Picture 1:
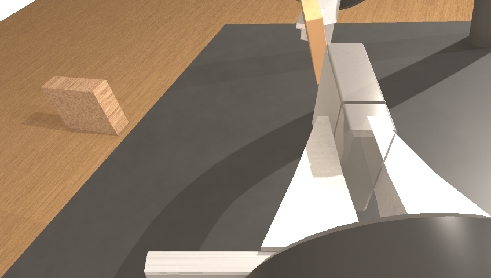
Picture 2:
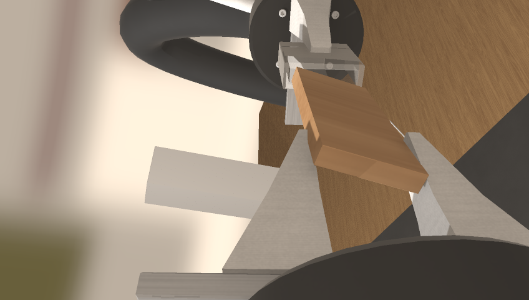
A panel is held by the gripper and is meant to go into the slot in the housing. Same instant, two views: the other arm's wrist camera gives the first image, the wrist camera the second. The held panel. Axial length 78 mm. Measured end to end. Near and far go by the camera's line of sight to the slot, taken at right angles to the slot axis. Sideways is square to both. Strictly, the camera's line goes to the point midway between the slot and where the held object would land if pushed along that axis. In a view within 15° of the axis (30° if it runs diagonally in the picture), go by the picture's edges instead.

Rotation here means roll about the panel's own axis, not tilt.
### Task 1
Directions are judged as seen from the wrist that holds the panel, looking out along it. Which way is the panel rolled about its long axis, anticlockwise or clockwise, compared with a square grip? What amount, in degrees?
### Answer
Clockwise, 16°
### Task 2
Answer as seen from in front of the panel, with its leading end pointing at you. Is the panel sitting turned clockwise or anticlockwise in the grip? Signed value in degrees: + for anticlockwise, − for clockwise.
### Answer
16
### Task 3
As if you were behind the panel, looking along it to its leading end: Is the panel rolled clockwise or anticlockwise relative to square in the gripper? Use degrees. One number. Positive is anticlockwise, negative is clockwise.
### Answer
-16
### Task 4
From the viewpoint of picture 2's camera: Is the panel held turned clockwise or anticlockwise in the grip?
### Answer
Clockwise
